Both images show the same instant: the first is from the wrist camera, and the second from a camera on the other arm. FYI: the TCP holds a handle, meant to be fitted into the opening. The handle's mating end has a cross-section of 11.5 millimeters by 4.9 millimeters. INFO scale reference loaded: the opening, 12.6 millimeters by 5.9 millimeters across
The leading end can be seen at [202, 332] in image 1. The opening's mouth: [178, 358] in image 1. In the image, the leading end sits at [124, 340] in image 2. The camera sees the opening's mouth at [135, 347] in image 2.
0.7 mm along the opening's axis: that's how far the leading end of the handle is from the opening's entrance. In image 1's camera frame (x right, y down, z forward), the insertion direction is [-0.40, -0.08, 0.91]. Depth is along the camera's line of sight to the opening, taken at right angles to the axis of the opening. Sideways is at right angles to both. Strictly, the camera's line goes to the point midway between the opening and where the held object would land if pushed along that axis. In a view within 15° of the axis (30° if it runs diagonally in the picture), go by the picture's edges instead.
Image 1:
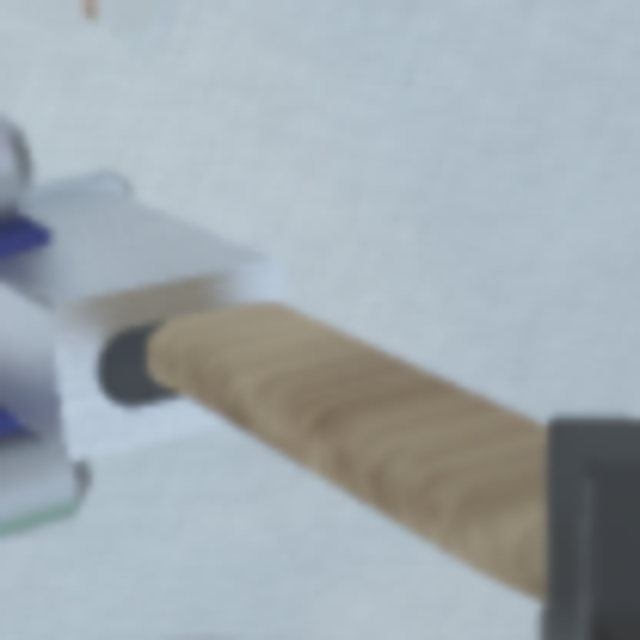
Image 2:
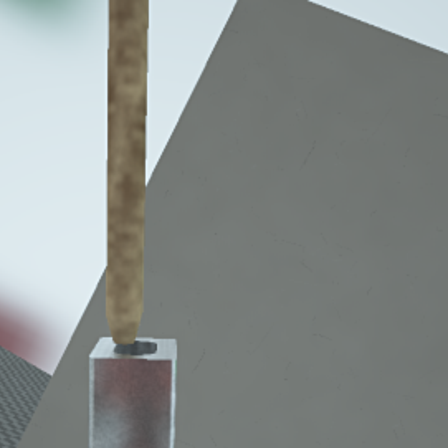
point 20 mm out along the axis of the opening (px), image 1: [288, 420]
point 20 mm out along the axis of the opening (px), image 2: [138, 200]
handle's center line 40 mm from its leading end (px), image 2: [128, 37]
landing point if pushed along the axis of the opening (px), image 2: [124, 345]
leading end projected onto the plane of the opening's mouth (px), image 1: [198, 330]
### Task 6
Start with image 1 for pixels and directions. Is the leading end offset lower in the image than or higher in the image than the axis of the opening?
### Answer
higher
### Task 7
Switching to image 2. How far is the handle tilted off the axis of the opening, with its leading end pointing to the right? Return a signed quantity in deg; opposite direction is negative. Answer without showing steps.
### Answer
0
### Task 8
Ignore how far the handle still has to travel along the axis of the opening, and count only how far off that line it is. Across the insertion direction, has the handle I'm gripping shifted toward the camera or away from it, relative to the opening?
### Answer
It has shifted away from the camera.
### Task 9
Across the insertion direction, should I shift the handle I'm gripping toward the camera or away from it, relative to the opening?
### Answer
I should shift it toward the camera.
